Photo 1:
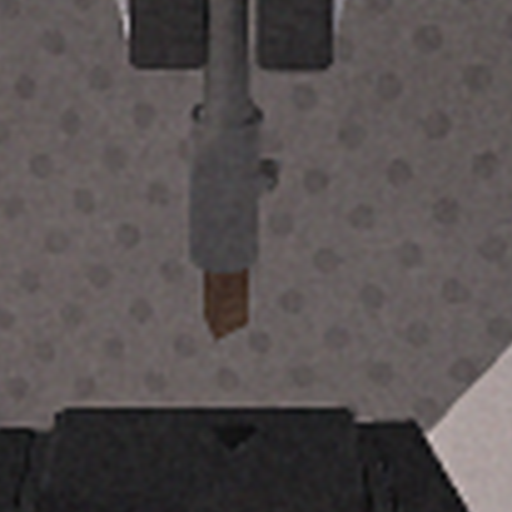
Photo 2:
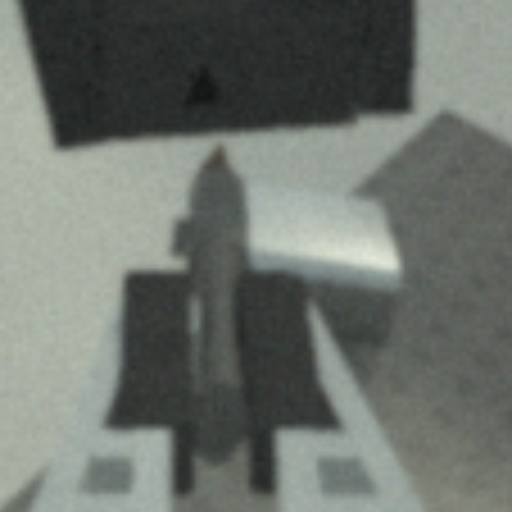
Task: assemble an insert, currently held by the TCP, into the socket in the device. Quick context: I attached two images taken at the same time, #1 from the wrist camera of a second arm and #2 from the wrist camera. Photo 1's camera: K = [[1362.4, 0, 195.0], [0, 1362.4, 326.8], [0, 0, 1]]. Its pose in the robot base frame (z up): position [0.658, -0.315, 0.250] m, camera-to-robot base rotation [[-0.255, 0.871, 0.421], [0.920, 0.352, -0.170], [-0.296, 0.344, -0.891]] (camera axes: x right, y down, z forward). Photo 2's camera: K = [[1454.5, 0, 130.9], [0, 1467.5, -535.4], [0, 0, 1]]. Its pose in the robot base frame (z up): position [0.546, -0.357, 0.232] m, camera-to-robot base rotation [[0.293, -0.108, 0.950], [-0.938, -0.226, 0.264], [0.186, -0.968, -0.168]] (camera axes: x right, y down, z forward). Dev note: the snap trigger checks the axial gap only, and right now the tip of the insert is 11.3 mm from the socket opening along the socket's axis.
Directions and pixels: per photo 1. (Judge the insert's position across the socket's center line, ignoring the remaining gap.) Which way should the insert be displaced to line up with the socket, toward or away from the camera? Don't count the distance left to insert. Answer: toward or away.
toward

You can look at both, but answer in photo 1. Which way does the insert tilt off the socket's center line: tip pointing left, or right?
Left

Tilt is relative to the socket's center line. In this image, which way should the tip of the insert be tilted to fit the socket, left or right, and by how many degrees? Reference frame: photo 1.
Right, 2 degrees

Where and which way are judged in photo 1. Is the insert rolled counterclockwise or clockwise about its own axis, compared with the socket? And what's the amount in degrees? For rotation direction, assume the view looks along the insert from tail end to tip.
Hard to tell from this view: probably between 30° clockwise and 1° clockwise. A closer look or another angle would help.

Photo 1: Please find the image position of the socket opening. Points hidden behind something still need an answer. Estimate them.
[233, 433]

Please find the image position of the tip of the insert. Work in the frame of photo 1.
[222, 328]

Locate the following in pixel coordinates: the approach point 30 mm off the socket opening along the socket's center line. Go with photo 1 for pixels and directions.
[229, 187]

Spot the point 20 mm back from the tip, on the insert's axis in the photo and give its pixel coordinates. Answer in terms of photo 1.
[225, 162]

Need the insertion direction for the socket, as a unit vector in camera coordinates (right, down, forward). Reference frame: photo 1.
[0.03, 0.88, 0.47]

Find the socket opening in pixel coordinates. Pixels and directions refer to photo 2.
[204, 91]

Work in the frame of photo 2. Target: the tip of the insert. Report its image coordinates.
[217, 162]

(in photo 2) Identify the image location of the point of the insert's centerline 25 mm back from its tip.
[218, 270]

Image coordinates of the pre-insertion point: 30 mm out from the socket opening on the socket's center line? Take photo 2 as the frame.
[212, 210]

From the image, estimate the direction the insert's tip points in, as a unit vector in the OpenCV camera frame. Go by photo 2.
[0.06, -0.02, 1.00]

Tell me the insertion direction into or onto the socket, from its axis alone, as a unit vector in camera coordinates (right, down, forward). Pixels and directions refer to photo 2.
[0.02, -0.04, 1.00]

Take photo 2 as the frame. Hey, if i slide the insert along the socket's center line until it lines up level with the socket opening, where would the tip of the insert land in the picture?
[214, 120]

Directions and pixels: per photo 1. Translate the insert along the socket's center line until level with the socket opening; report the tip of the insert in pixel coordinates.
[223, 413]

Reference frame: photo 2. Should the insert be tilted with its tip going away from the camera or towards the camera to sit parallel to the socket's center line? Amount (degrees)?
1° towards
